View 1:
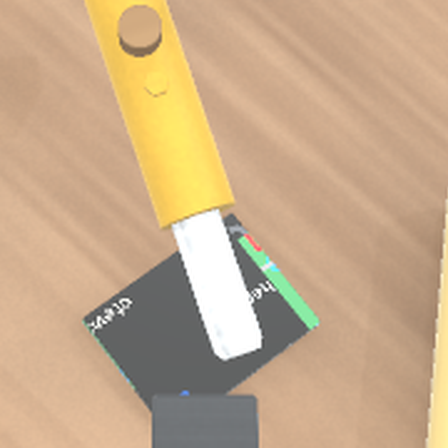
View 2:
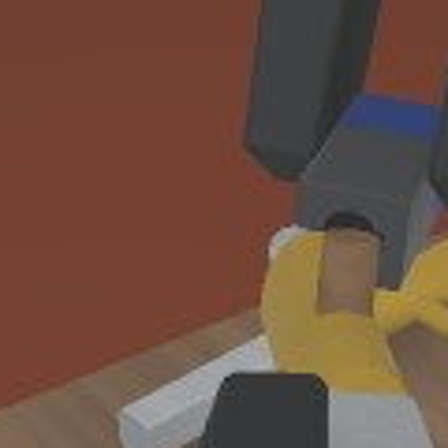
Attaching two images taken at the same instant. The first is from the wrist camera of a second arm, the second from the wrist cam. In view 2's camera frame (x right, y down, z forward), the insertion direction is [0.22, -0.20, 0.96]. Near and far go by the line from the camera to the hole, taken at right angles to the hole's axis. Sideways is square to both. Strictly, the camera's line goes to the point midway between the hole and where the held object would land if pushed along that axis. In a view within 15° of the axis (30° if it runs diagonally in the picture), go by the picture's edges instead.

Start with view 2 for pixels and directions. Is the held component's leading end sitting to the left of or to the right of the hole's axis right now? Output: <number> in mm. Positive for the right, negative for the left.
-3.6

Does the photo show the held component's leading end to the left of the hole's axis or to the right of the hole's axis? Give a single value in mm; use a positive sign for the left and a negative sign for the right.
3.6

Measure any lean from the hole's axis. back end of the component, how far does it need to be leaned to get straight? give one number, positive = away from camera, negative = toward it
+14°

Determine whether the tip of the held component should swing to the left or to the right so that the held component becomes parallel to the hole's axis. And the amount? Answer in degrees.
right, 14°

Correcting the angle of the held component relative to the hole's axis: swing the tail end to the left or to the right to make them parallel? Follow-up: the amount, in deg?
left, 14°
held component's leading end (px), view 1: (244,353)
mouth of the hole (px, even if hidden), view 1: (204,398)
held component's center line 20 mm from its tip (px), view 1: (178,157)
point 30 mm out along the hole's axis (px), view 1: (204,96)
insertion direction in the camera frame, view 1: [0.00, 0.95, -0.30]
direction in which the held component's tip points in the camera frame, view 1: [0.32, 0.93, -0.17]
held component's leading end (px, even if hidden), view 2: (292,247)
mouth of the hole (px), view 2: (348,237)
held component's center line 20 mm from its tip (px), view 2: (319,325)
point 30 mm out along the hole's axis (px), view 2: (261,386)
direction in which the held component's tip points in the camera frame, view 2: [-0.12, -0.12, 0.99]
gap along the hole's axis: 4.3 mm
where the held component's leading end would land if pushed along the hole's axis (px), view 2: (304,228)
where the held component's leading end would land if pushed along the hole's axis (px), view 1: (245,398)
